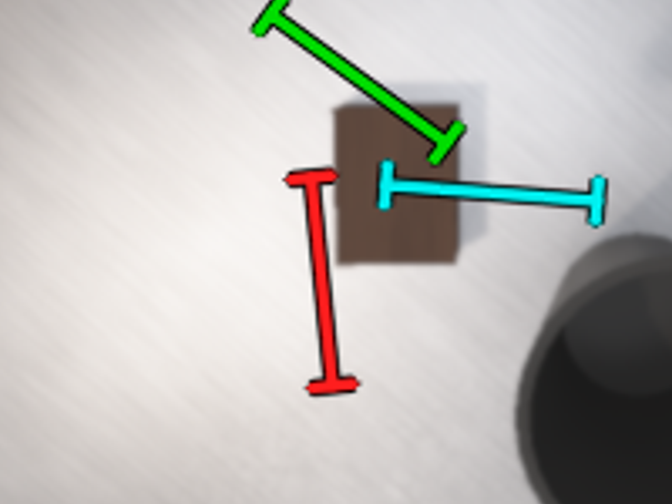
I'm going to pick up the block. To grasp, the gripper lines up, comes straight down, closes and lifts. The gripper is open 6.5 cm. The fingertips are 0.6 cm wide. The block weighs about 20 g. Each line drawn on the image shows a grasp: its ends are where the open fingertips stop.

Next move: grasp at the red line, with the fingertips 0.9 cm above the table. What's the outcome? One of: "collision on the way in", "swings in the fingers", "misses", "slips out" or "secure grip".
misses
